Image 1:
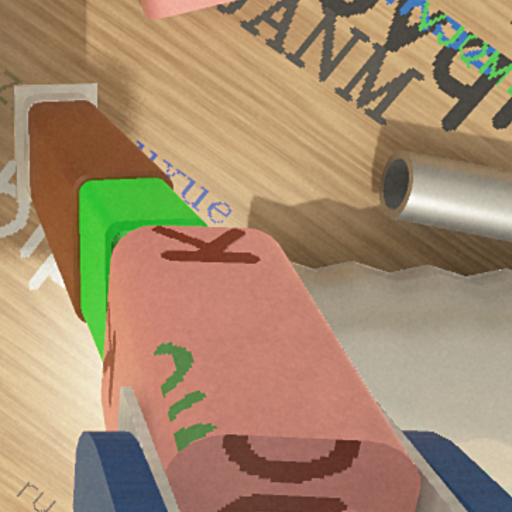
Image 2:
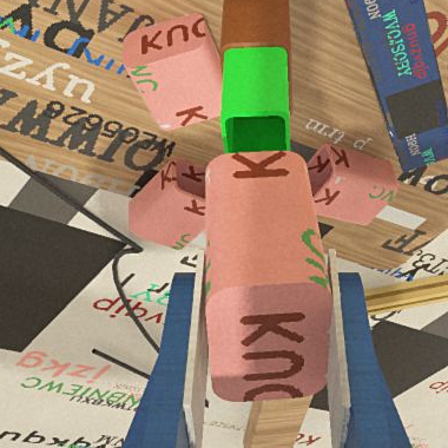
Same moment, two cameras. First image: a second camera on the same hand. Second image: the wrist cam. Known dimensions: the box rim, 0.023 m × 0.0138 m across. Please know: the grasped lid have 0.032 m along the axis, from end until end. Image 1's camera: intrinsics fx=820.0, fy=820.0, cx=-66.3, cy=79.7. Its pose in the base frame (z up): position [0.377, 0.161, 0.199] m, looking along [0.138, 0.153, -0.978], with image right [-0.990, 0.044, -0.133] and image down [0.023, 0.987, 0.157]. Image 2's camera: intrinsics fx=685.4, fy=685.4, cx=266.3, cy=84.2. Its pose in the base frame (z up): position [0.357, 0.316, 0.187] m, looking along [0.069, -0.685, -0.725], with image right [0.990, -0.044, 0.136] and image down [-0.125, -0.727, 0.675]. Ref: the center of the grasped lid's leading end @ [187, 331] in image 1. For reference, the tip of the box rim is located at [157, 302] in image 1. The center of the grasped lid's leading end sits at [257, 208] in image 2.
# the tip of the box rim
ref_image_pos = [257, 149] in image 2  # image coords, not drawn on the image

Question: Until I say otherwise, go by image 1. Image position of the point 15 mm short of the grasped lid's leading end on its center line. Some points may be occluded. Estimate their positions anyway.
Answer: [220, 425]
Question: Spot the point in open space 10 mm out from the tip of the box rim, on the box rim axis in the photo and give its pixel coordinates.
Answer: [179, 336]
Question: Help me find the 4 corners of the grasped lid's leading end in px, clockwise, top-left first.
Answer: [113, 222], [288, 227], [256, 432], [97, 424]
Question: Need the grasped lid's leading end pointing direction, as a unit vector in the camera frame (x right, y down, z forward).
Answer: [0.07, -0.34, 0.94]
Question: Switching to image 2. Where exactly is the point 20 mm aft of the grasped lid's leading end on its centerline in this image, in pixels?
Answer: [264, 287]
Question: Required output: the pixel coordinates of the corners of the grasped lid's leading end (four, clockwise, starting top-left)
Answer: [204, 153], [307, 148], [304, 256], [211, 261]
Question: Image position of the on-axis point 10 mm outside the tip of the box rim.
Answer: [256, 188]
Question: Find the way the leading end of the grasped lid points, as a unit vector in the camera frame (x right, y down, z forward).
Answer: [-0.07, -0.53, 0.84]
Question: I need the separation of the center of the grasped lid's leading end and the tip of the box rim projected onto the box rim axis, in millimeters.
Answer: 13
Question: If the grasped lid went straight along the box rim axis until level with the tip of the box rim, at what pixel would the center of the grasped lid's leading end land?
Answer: [257, 156]
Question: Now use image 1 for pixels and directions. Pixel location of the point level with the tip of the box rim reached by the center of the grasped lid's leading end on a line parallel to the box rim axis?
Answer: [157, 286]
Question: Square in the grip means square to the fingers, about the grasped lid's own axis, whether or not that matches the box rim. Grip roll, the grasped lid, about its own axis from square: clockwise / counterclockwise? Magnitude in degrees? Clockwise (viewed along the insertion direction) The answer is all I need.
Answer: 0 deg
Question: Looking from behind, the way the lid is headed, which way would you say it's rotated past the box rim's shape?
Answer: Clockwise.
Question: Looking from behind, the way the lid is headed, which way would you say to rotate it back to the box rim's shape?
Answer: Counterclockwise.
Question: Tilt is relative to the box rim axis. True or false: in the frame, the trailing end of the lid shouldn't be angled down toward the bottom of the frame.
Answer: True
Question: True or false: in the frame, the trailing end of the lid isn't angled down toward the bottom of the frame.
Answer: False
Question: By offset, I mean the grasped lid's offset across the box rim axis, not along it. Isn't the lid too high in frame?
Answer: Yes
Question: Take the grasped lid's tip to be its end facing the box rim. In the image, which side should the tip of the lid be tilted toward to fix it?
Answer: Left
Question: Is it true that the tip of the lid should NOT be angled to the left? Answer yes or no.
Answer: no
